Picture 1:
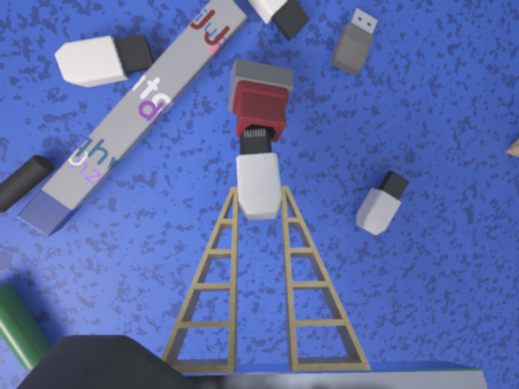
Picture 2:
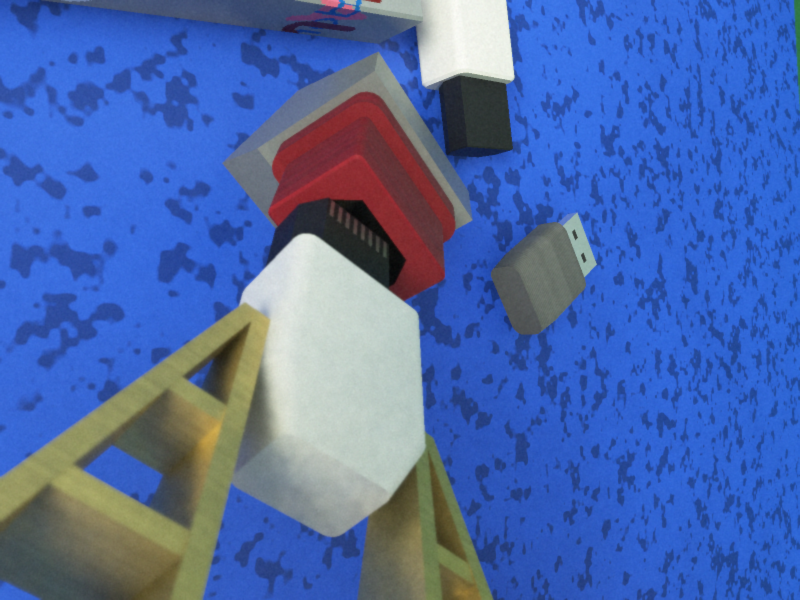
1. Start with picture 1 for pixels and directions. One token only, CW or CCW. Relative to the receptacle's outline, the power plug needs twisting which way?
CW
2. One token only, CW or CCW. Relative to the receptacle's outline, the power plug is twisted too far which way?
CCW
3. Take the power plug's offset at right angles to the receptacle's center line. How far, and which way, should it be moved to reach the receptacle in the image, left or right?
2.8 mm right
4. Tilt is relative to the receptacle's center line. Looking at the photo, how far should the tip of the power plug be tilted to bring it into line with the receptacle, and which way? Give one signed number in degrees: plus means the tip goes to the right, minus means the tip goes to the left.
4°
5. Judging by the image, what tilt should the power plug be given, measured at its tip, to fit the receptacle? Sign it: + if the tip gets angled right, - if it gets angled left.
4°
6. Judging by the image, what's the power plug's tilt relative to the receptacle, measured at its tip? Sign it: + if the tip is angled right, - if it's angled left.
-4°
